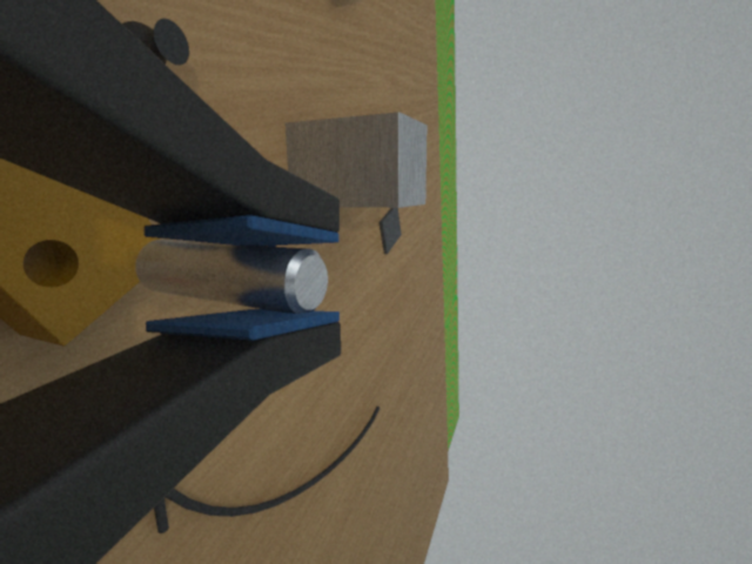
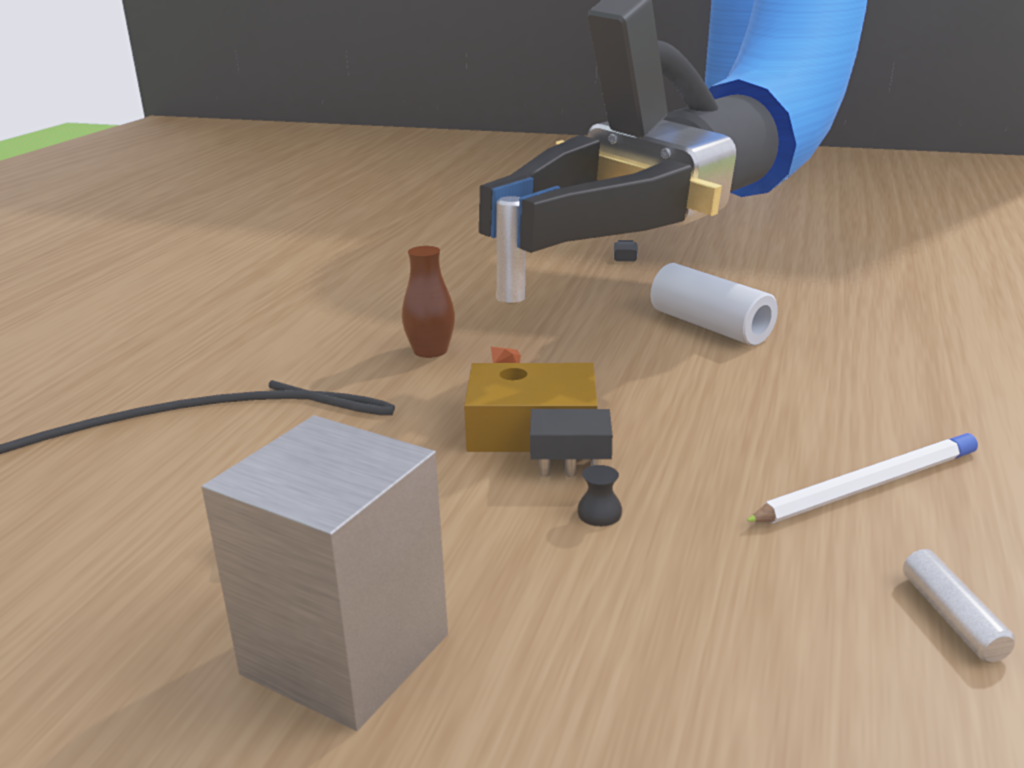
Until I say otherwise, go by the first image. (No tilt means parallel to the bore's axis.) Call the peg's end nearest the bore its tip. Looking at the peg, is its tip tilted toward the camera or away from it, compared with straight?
away

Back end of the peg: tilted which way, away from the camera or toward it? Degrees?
Toward the camera, 3.1°

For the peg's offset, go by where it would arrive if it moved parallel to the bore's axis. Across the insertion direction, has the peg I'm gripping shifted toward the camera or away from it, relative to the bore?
It has shifted away from the camera.

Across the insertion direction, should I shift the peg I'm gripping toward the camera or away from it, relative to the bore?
I should shift it toward the camera.

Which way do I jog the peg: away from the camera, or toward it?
toward

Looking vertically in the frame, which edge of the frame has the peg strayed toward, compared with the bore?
The top edge
